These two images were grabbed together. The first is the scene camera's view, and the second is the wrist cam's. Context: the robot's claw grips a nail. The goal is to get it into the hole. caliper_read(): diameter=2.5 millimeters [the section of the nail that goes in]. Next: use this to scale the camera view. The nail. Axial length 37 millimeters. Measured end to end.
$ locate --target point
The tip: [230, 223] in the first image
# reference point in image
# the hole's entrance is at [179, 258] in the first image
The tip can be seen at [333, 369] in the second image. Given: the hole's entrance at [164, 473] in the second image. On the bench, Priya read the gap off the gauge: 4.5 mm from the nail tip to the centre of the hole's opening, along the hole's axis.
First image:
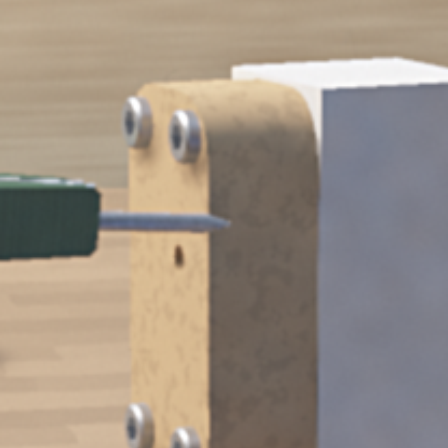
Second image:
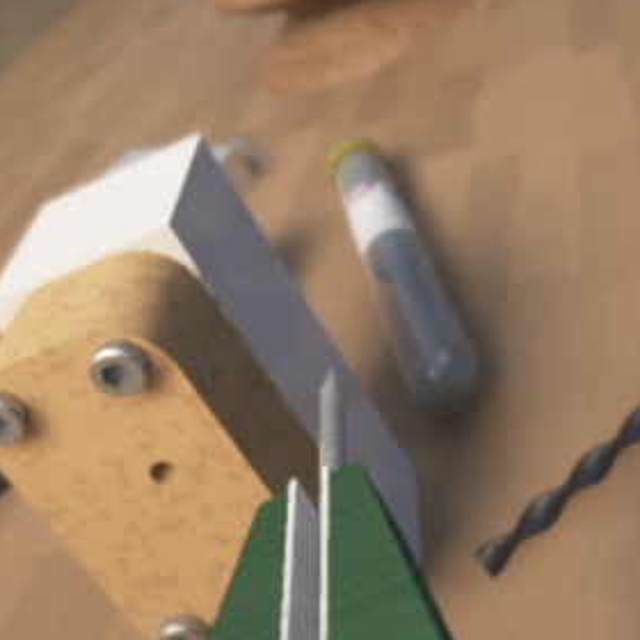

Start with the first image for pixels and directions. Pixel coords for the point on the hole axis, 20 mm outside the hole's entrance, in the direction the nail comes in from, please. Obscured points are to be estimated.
[37, 268]

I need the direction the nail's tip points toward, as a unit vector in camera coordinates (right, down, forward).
[0.90, -0.02, 0.44]

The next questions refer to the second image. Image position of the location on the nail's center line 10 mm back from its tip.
[333, 433]

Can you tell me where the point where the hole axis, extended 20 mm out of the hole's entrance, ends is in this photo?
[123, 638]

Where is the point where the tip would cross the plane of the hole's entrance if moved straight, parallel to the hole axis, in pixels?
[333, 340]

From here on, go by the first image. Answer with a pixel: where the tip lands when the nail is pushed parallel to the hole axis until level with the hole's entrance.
[263, 221]

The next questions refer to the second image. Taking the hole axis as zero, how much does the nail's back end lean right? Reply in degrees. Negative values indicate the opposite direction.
1

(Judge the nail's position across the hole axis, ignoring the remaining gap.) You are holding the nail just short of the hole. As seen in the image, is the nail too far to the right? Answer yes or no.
Yes

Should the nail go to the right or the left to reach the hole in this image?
The left

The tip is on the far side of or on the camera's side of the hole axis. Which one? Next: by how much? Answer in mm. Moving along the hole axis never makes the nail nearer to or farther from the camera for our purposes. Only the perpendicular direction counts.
camera's side, 23.4 mm

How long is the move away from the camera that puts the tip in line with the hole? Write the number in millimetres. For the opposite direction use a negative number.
23.4

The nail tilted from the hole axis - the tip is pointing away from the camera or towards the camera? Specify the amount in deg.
away, 7°
